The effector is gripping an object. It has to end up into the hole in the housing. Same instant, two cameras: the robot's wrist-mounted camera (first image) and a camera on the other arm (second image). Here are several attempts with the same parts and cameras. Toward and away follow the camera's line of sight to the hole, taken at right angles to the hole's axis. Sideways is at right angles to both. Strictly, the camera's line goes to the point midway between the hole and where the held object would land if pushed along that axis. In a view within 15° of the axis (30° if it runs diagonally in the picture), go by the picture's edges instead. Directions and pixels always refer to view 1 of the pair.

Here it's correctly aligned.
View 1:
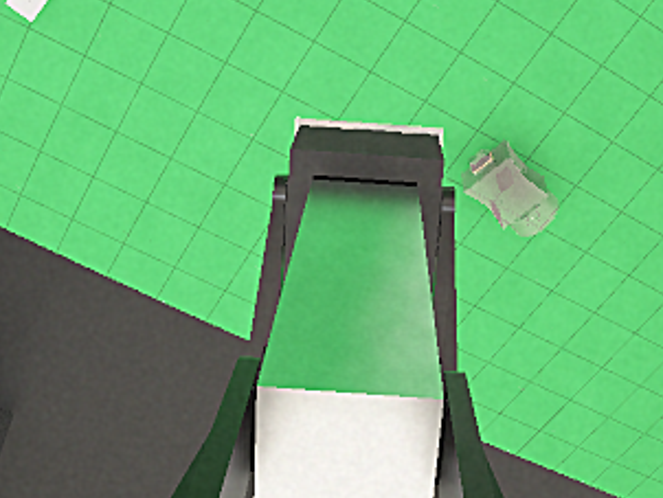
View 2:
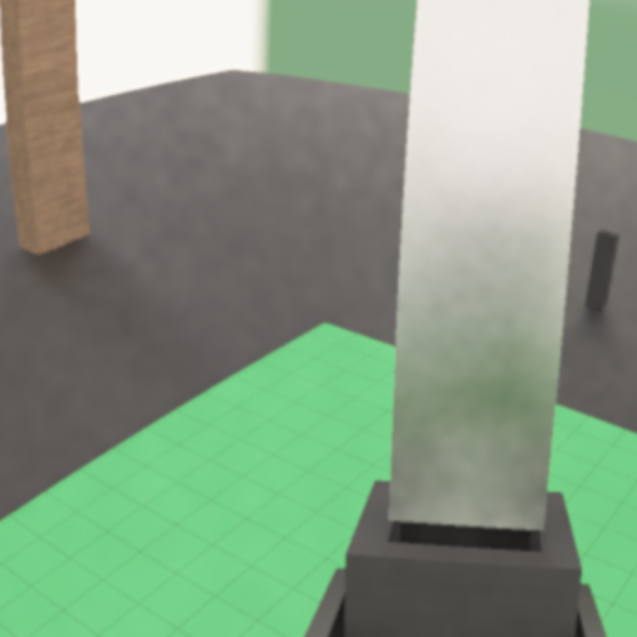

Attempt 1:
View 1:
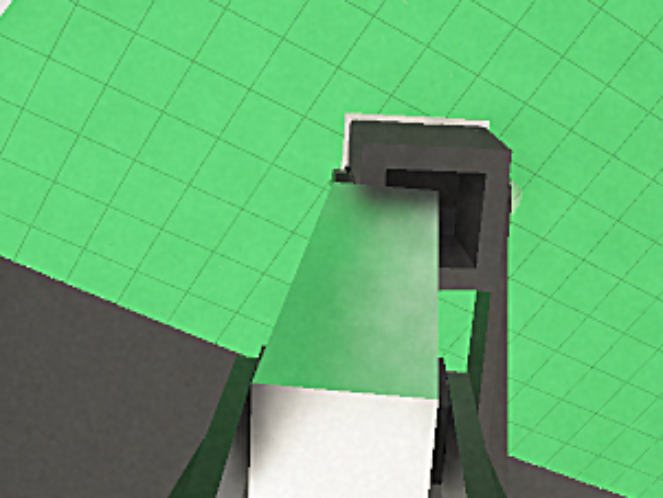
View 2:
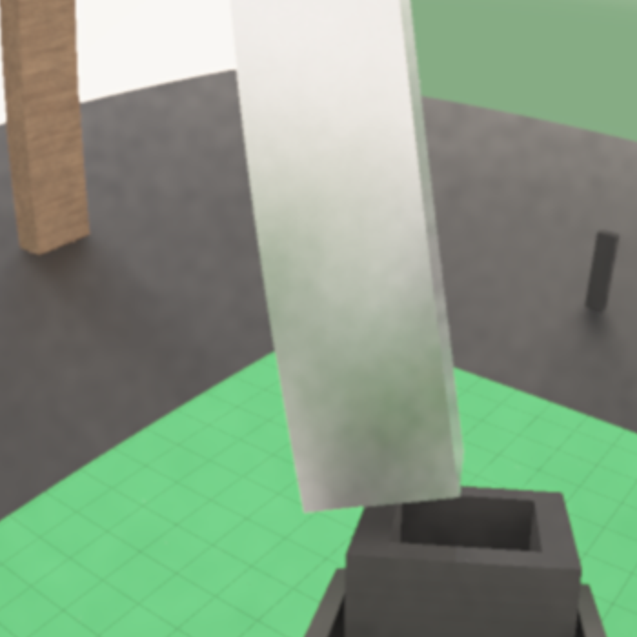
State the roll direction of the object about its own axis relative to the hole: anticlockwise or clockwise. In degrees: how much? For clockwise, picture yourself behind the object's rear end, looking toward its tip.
0°
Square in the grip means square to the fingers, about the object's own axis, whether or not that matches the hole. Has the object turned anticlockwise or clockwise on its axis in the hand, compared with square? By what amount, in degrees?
0°
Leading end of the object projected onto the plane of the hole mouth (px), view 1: [377, 227]

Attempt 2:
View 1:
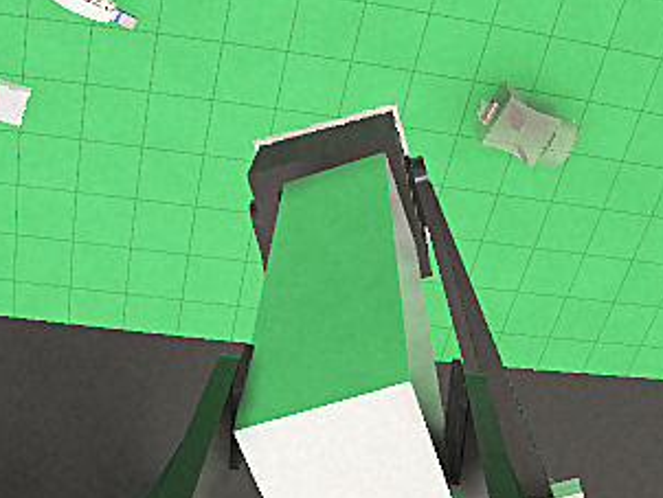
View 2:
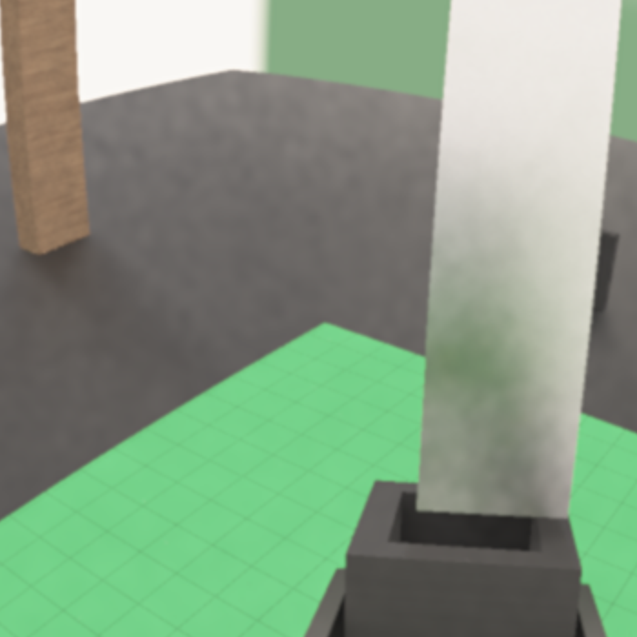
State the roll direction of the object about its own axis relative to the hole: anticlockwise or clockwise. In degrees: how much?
Anticlockwise, 3°
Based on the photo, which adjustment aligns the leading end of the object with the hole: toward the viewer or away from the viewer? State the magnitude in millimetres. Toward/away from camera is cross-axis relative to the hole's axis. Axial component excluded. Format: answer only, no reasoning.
Away, 5.2 mm
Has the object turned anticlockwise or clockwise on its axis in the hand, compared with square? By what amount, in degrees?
Anticlockwise, 22°
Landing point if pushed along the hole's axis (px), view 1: [351, 209]

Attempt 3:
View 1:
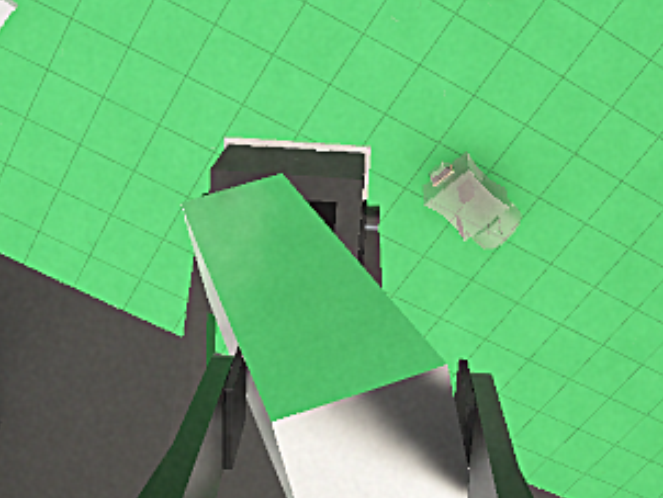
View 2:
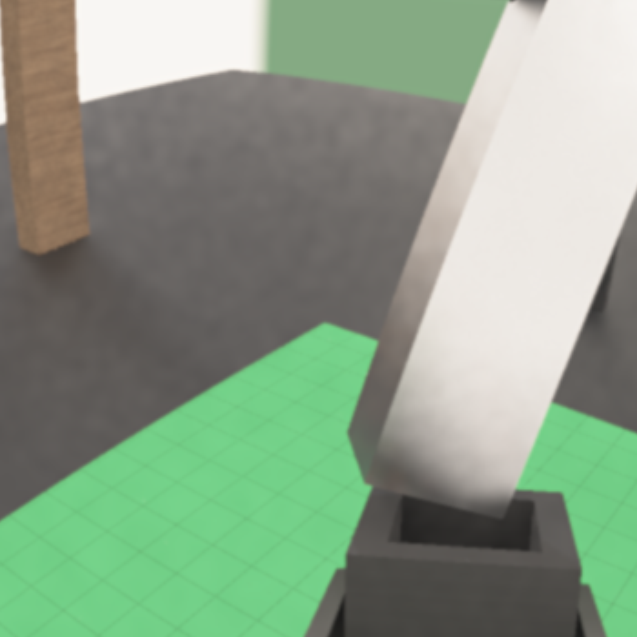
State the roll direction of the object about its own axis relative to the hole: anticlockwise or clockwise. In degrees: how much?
Anticlockwise, 16°
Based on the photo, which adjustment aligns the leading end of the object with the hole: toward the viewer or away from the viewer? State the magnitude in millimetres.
Away, 1.7 mm
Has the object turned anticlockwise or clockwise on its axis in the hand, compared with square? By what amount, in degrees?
Anticlockwise, 16°
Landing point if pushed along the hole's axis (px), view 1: [247, 228]

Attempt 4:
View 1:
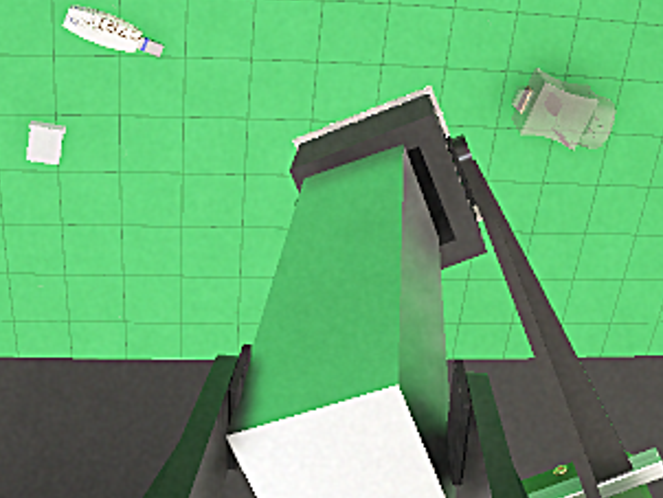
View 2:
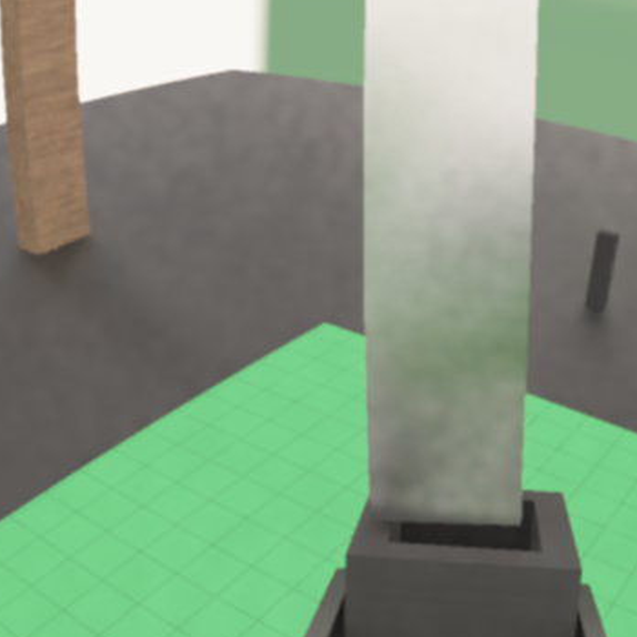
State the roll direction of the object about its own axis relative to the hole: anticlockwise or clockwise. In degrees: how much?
Clockwise, 2°
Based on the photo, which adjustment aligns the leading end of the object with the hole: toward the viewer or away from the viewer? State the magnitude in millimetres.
Away, 2.0 mm
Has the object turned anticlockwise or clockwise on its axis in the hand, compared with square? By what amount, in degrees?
Anticlockwise, 24°
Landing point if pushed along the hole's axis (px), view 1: [372, 204]

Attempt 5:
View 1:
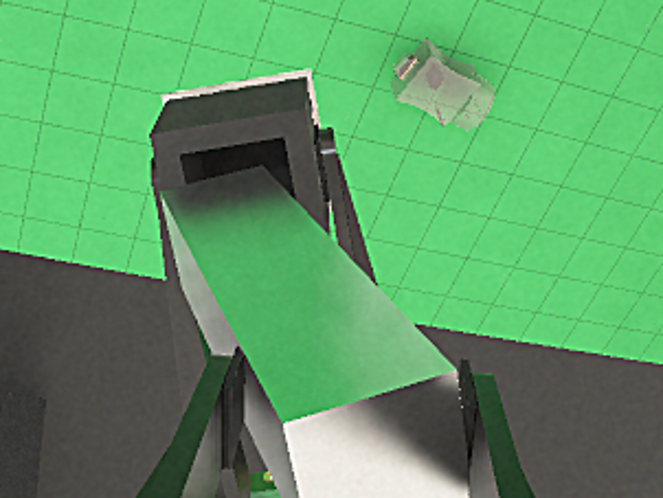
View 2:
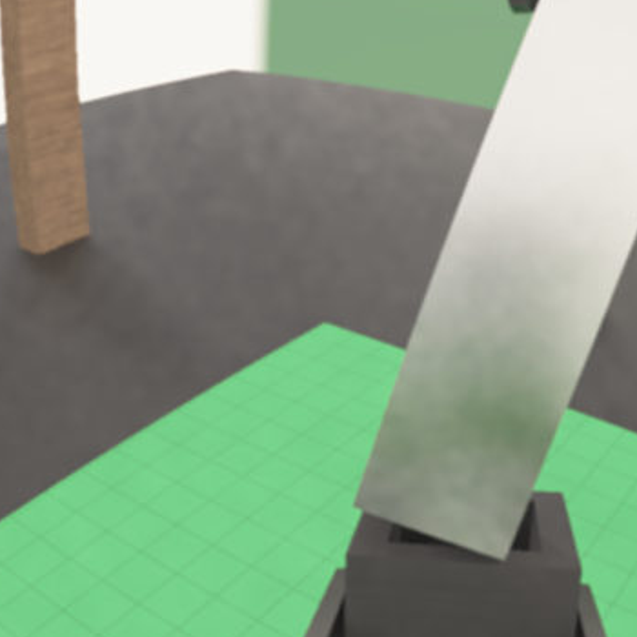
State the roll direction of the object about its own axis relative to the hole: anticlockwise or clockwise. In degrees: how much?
0°
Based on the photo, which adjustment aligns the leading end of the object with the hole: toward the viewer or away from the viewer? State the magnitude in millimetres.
Toward, 8.3 mm
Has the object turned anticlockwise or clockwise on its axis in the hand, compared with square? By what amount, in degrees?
Anticlockwise, 13°
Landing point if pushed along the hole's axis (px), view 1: [223, 221]
